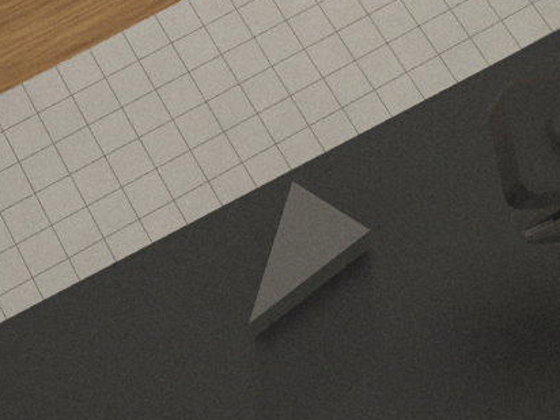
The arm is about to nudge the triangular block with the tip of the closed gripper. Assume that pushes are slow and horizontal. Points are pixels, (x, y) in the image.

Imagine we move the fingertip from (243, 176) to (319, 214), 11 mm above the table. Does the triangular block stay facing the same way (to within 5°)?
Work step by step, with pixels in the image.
In the image, it goes mostly right.
The center of mass is at (305, 252). Projected to the push's height, it's at (306, 256).
The push's line passes above the center of mass.
Pushing right, above the center of mass, turns it clockwise.
Answer: No.
